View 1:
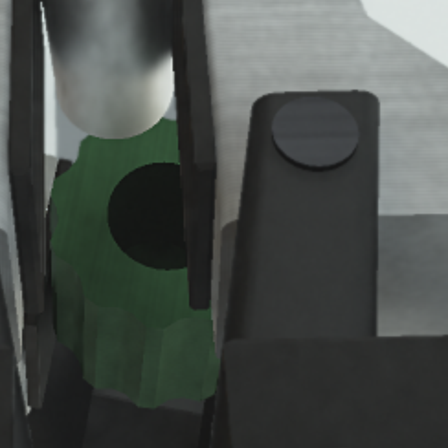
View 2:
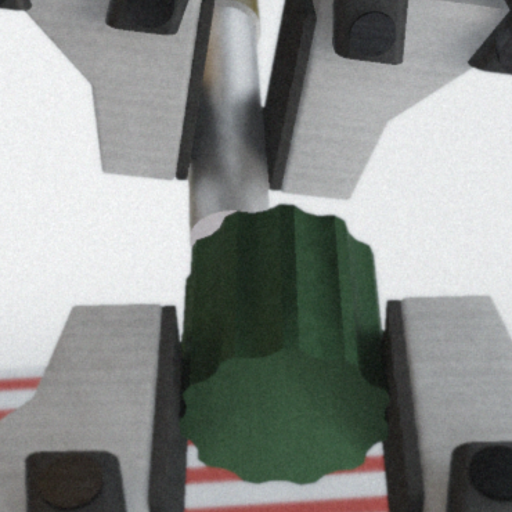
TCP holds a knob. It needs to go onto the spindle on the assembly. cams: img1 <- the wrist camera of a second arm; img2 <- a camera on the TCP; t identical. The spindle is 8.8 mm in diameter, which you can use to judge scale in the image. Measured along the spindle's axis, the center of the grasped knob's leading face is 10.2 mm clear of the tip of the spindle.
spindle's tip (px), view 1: [114, 84]
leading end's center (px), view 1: [165, 215]
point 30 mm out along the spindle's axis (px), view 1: [126, 227]
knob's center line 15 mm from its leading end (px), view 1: [157, 291]
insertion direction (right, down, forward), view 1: [-0.07, -0.54, -0.84]
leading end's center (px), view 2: [281, 276]
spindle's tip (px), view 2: [231, 240]
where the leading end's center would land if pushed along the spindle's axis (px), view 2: [274, 199]
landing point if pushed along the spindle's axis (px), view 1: [164, 163]

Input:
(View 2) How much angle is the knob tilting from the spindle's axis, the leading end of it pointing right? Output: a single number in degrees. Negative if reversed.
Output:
2

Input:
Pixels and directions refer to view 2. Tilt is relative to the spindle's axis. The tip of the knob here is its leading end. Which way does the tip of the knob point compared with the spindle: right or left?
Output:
Right

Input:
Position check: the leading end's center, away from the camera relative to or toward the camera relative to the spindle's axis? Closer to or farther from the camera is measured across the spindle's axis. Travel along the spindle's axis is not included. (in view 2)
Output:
toward

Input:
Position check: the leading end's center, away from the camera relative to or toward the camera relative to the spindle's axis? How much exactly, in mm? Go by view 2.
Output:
toward, 5.5 mm

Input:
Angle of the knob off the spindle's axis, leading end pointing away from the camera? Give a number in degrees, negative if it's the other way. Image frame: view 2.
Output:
5

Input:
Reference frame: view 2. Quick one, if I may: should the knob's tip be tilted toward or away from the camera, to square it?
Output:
Toward

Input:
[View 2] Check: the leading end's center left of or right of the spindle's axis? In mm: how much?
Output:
right, 4.7 mm

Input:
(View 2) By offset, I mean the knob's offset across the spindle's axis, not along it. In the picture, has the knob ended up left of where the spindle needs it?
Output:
No

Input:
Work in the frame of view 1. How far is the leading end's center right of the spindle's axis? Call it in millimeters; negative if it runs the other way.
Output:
3.3

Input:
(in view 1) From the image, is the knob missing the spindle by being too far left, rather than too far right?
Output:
No
